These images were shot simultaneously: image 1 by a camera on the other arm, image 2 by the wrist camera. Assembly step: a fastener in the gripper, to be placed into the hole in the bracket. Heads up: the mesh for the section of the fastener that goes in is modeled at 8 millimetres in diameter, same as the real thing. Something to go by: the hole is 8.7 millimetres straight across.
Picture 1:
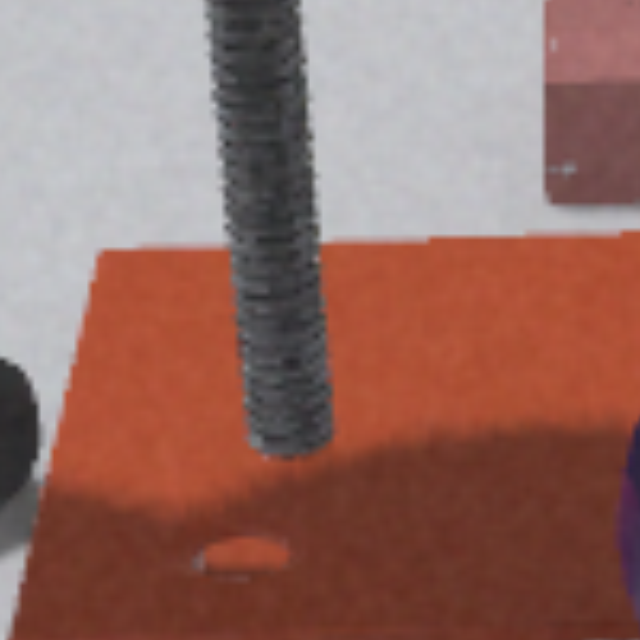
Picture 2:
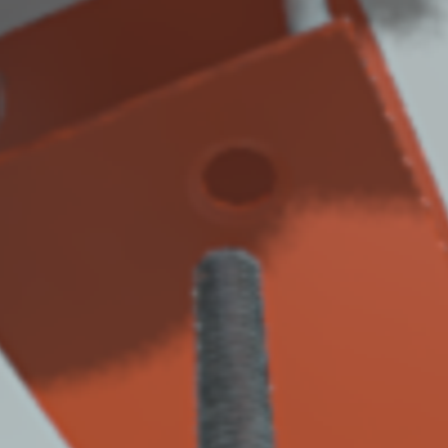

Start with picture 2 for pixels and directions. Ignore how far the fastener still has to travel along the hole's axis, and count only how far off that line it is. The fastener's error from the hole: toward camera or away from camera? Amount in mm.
Away from camera, 8.1 mm.

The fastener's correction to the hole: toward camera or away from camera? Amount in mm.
Toward camera, 8.1 mm.

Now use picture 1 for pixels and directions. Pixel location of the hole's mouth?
[239, 544]

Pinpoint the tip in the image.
[291, 439]

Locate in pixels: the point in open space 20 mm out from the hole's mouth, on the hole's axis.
[216, 332]

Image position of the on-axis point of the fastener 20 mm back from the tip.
[272, 221]

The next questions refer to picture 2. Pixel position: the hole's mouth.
[239, 184]

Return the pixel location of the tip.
[227, 273]

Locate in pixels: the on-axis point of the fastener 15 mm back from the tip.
[231, 360]

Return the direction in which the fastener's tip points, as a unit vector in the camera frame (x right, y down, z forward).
[0.00, -0.58, 0.81]

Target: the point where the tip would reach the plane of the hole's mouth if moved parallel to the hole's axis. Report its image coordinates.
[226, 241]

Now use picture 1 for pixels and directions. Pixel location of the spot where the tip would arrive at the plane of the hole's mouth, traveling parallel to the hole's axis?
[297, 502]
